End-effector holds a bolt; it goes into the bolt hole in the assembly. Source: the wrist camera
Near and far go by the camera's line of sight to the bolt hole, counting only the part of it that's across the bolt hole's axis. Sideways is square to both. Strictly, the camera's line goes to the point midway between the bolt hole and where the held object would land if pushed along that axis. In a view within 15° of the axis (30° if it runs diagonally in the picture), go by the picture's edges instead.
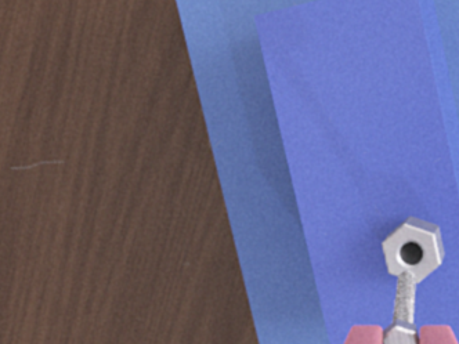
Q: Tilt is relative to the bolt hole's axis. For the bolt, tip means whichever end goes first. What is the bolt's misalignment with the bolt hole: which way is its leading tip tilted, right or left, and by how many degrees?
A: Left, 7.9 degrees
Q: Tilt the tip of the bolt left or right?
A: Right
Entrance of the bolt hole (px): (410, 254)
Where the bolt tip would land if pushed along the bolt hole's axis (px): (410, 271)
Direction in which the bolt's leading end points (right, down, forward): [0.04, -0.24, 0.97]
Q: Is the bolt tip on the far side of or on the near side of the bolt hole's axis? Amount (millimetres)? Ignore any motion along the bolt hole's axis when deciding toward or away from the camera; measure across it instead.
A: 3.5 mm to the far side
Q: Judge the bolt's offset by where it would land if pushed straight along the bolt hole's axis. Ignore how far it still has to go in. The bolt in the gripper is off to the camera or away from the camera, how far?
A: Away from the camera, 3.5 mm.
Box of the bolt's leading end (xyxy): [398, 270, 415, 287]
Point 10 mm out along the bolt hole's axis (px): (404, 265)
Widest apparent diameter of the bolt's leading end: 18 px
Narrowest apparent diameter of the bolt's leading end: 16 px
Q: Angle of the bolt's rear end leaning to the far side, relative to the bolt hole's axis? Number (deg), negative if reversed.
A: 2.1
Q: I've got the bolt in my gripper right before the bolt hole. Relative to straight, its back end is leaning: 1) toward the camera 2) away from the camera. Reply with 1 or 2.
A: 2
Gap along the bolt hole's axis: 6.4 mm
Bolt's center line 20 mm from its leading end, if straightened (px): (392, 307)
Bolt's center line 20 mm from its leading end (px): (403, 317)
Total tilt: 8.2°
